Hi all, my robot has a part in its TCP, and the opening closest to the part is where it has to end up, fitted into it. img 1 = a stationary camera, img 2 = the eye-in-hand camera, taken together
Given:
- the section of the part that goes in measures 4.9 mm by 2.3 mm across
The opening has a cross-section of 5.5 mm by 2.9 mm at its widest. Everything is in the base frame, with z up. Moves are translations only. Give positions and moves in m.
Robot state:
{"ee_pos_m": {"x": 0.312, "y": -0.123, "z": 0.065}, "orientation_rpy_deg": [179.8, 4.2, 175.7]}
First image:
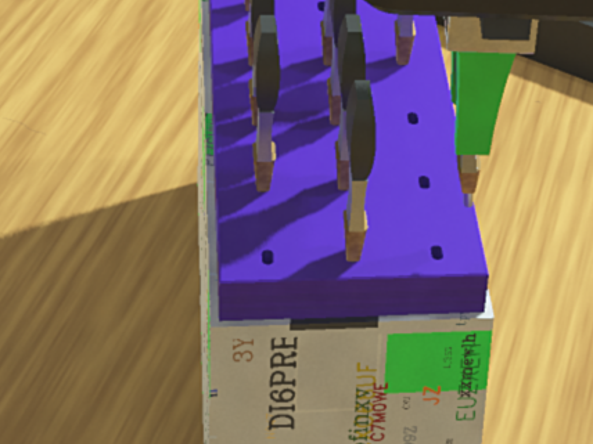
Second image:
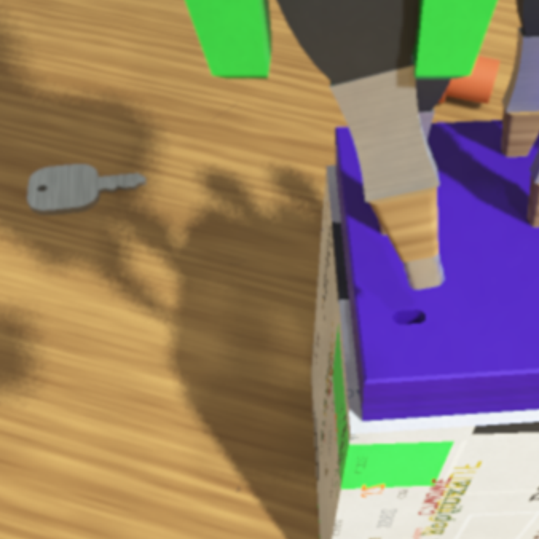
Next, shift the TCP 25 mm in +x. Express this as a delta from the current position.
{"x": 0.025, "y": 0.000, "z": 0.000}
